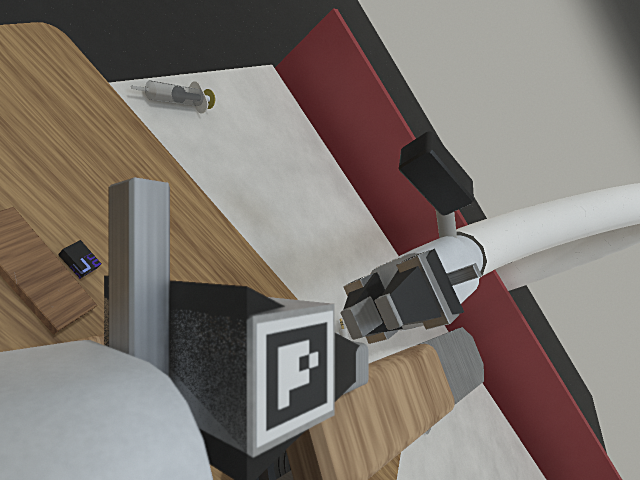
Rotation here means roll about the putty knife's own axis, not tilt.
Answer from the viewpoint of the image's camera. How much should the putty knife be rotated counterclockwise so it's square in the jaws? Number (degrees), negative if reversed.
-22.4
